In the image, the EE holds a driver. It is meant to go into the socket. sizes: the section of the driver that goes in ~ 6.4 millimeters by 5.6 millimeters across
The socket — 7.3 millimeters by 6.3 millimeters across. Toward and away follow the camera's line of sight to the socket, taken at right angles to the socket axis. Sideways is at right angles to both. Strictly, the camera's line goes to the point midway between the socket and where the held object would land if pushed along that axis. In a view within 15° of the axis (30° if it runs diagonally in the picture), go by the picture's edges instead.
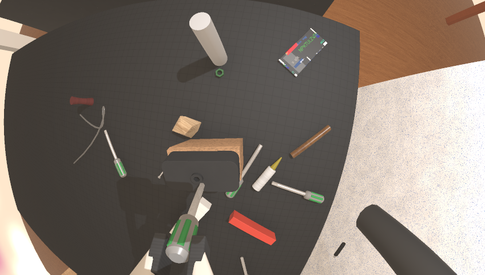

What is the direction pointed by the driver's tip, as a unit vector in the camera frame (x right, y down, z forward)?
[-0.06, -0.16, 0.99]

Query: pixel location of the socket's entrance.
(196,179)

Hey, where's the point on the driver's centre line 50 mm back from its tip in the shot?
(193,209)

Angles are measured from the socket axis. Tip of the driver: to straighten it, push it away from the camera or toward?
Toward

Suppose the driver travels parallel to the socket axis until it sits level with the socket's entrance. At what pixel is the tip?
(202,183)

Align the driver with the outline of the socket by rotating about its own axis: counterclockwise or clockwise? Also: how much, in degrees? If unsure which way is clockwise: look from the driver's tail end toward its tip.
Unclear from this view: probably between 24.0° clockwise and 29.0° counterclockwise. I'd look again from closer, or from another side.

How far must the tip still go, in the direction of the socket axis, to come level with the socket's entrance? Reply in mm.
3.1 mm
